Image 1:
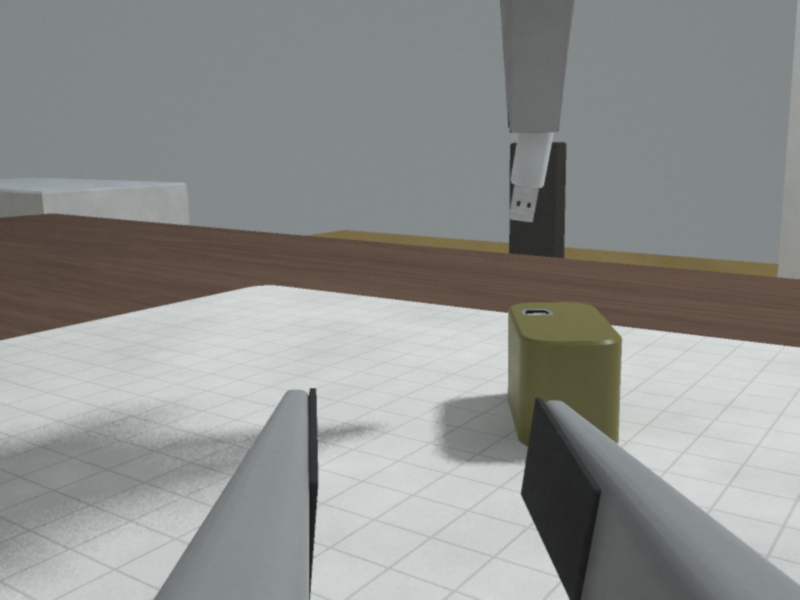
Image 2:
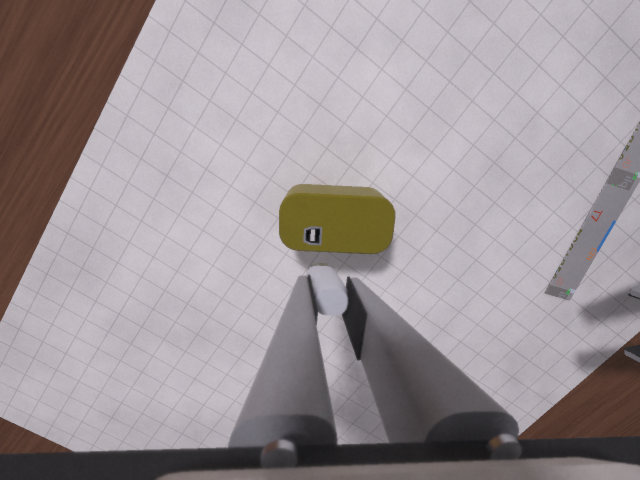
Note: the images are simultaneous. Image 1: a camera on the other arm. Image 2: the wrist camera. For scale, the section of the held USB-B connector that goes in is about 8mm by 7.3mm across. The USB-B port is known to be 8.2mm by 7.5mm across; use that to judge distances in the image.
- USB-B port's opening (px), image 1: (536, 312)
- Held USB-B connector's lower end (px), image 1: (520, 218)
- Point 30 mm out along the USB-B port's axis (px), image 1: (537, 227)
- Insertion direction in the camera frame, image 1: [0.02, 0.98, 0.20]
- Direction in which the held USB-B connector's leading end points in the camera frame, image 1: [-0.14, 0.94, 0.30]
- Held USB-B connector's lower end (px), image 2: (317, 271)
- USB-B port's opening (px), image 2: (312, 235)
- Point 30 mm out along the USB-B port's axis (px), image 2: (311, 255)
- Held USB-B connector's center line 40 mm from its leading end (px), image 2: (330, 301)
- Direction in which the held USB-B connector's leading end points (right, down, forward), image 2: [-0.11, -0.15, 0.98]
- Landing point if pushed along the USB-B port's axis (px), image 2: (318, 247)
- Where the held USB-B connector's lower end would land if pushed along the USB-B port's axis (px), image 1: (519, 314)
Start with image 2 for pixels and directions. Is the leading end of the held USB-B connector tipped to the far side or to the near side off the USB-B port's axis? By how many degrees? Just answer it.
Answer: Far side, 9°
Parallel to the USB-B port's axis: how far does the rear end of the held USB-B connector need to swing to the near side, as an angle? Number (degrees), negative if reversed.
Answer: -9
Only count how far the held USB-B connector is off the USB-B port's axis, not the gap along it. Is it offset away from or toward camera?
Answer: Away
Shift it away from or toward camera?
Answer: Toward
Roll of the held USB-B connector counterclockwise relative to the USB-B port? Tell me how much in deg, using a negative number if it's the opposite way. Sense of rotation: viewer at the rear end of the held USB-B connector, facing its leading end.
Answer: -3
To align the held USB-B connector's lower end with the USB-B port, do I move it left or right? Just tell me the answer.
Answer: Left
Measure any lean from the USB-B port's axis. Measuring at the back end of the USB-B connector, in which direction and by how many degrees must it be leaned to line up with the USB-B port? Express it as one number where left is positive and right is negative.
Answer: +6°
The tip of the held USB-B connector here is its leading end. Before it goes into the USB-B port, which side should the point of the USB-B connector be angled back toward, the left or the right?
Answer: It should be angled back toward the right.
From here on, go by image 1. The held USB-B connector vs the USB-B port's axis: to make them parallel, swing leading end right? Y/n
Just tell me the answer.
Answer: Yes
